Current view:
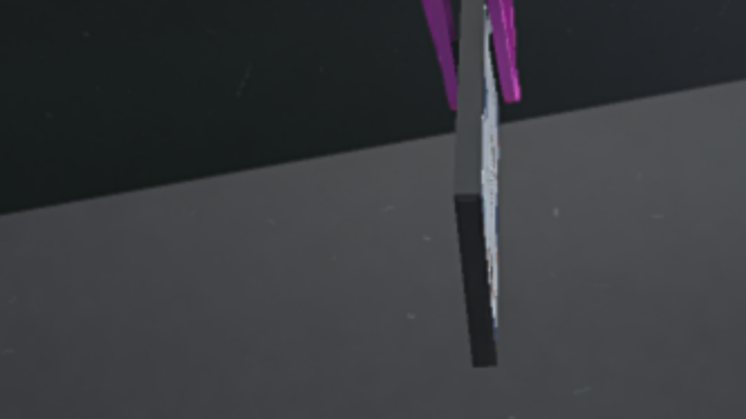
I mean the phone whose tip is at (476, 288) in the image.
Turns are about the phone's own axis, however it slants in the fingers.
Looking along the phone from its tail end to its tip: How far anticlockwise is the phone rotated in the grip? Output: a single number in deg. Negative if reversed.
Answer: 7.3
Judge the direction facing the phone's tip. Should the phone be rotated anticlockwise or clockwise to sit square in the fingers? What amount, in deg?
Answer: Anticlockwise, 7.3°
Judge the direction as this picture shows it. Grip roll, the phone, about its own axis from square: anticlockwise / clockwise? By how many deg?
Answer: Clockwise, 7.3°
